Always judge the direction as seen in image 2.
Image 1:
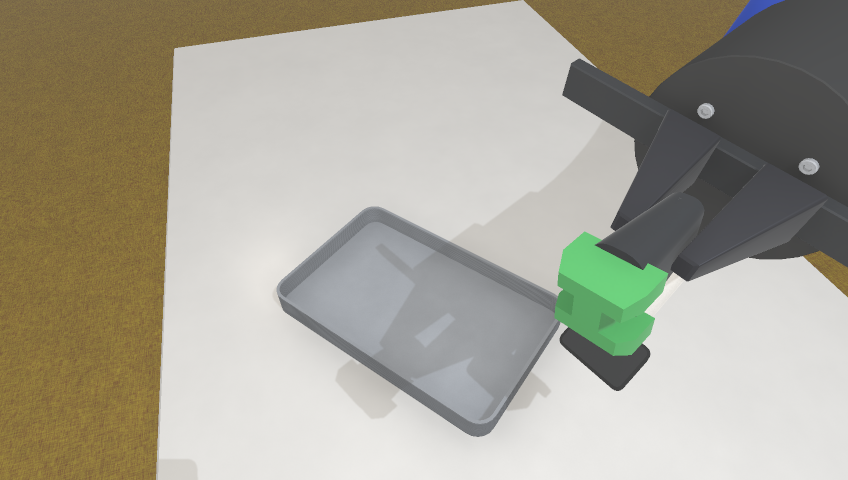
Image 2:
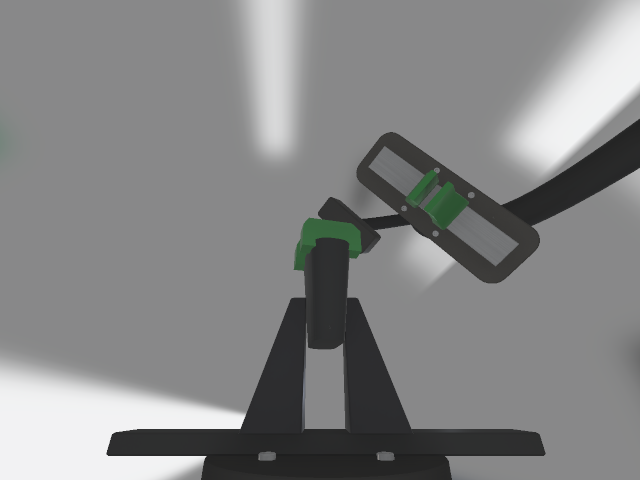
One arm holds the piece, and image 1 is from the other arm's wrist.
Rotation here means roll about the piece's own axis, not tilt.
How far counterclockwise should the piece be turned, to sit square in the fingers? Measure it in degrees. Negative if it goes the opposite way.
12.5
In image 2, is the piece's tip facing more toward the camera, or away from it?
away
